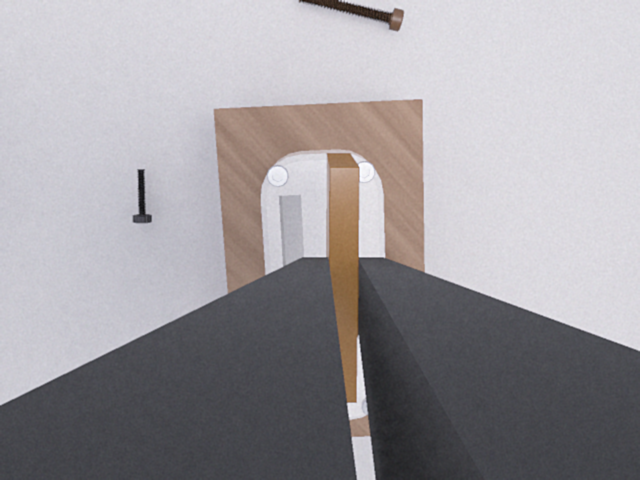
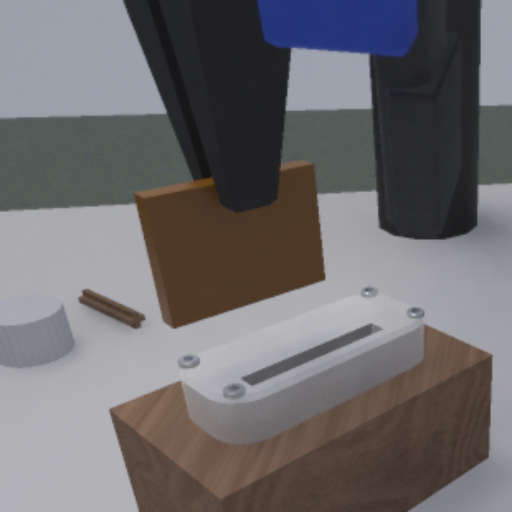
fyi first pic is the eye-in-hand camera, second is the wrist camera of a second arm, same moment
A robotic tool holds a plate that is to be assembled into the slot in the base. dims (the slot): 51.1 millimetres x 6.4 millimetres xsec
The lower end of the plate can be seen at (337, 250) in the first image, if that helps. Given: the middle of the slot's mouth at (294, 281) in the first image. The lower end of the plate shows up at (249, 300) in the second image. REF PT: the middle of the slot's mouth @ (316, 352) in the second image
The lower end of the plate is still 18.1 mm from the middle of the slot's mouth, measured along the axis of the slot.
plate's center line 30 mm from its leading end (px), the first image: (342, 280)
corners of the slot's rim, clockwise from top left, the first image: (278, 195), (301, 194), (309, 362), (288, 363)
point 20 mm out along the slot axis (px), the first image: (291, 301)
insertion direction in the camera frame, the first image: [0.00, -0.21, 0.98]
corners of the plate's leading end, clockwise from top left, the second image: (163, 322), (314, 274), (325, 280), (173, 329)
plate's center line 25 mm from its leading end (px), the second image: (236, 219)
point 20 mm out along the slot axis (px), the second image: (310, 294)
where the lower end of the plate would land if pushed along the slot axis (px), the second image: (258, 352)
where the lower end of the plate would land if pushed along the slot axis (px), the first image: (335, 236)
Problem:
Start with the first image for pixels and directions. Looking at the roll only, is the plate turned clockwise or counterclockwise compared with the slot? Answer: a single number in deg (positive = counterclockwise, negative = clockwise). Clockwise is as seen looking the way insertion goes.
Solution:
-3
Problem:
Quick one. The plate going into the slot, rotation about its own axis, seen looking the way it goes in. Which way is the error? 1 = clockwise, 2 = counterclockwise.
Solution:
1
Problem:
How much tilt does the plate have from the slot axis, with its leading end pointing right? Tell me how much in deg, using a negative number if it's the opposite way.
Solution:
0
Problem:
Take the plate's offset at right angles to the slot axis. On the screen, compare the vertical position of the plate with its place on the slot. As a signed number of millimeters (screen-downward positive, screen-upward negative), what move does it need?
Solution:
+13.5 mm
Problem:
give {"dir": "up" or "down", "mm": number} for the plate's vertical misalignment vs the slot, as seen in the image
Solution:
{"dir": "up", "mm": 13.5}
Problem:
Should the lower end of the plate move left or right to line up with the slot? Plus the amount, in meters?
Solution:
left, 0.0121 m
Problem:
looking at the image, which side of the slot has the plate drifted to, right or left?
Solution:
right
